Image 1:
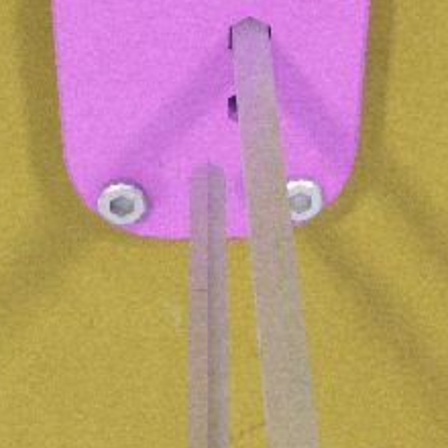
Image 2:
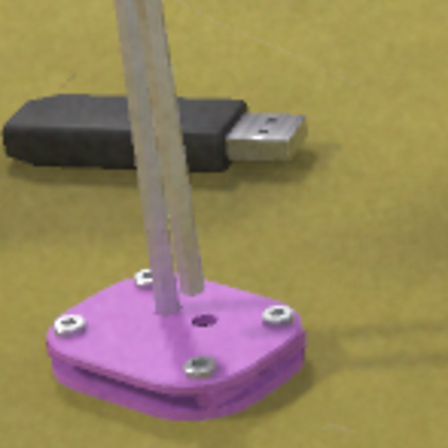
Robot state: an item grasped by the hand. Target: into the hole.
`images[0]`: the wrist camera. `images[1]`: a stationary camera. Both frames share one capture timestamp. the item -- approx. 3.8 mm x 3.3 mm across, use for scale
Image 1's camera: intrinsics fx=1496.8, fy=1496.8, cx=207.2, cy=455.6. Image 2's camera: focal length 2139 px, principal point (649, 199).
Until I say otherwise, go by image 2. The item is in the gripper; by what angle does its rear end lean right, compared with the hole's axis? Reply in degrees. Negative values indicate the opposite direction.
-1.3
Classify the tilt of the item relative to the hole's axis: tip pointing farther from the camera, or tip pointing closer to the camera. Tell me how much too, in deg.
Farther, 1.6 deg
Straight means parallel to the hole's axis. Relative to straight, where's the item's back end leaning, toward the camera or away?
It's leaning toward the camera.
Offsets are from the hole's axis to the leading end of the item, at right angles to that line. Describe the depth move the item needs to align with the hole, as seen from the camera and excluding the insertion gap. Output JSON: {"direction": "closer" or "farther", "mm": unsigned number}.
{"direction": "farther", "mm": 4.6}
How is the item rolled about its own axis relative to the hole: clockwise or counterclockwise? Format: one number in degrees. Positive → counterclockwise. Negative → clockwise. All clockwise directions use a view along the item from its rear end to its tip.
0.1
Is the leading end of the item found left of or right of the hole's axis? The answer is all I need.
Left
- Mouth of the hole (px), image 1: (247, 108)
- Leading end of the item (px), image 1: (207, 176)
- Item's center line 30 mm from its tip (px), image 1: (207, 400)
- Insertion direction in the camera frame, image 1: [-0.04, -0.71, 0.70]
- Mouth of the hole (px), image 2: (204, 320)
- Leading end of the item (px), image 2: (193, 291)
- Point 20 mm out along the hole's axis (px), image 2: (190, 203)
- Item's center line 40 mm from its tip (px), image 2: (155, 45)
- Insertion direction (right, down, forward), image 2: [0.02, 0.90, 0.43]
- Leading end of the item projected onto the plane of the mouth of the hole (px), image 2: (198, 335)
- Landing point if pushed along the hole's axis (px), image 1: (204, 130)
